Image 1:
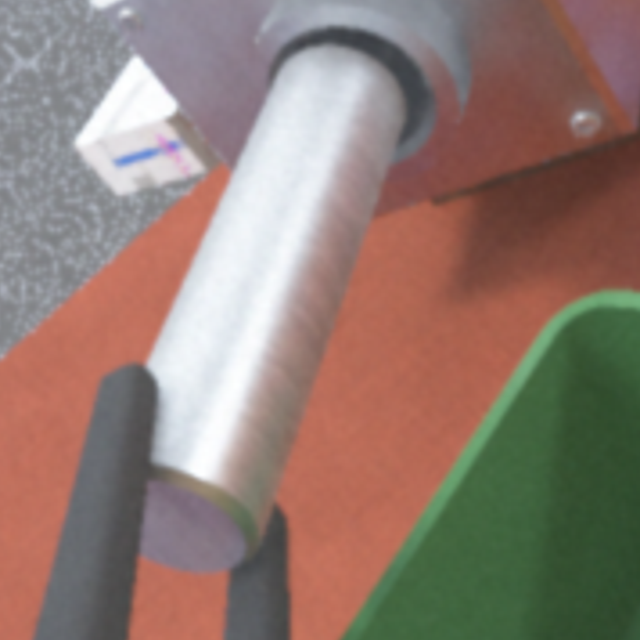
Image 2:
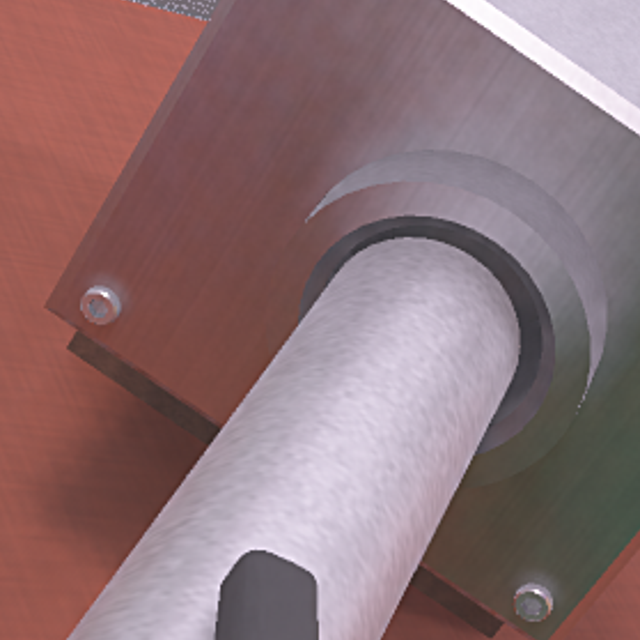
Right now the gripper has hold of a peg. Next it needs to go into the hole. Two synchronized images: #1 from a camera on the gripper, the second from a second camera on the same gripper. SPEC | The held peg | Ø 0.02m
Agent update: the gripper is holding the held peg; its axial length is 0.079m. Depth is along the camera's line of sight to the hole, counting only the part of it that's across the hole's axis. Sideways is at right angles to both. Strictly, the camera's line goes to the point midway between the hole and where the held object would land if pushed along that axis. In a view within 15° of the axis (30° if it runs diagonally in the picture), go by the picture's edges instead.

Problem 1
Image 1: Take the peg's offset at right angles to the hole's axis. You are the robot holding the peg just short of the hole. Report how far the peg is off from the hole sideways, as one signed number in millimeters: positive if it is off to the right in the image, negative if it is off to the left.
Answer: -1.4 mm
